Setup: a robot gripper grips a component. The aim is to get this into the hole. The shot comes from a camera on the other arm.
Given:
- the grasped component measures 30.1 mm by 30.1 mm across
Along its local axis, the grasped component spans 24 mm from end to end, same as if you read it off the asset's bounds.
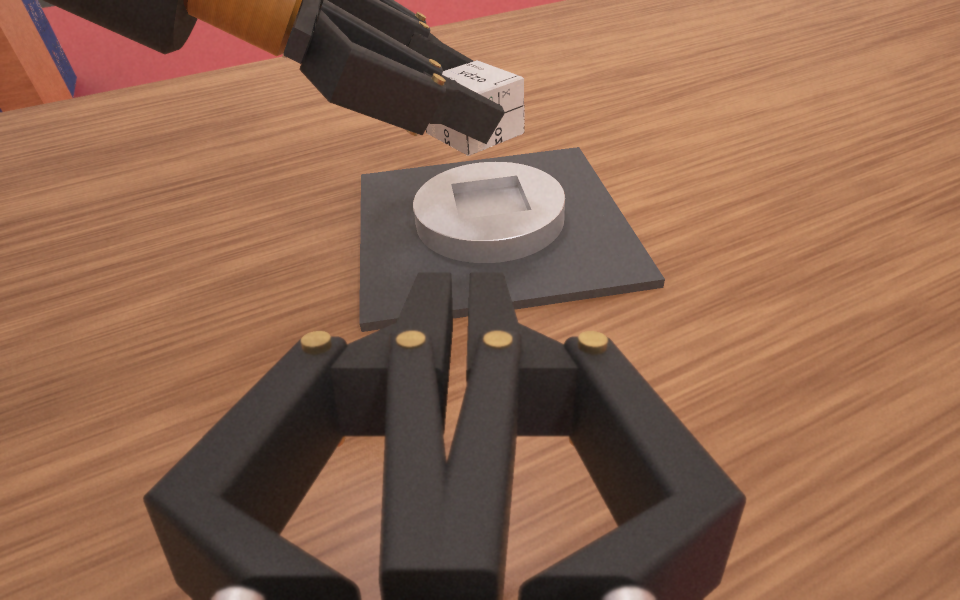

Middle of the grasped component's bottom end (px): (474, 134)
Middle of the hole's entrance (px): (489, 196)
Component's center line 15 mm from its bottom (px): (472, 99)
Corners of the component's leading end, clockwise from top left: (428, 134), (480, 114), (522, 134), (468, 156)
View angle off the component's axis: 65.6 deg
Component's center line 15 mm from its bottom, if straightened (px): (472, 99)
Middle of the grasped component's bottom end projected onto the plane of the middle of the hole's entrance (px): (478, 191)
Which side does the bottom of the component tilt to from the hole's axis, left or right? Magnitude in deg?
0.0 deg
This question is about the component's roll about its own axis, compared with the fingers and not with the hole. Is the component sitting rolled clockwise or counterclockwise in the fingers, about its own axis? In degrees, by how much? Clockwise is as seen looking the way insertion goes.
29.4 deg counterclockwise
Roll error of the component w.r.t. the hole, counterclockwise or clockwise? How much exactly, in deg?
29.4 deg counterclockwise
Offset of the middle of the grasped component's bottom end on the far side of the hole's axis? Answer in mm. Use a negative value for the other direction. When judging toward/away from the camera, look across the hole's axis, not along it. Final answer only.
5.3
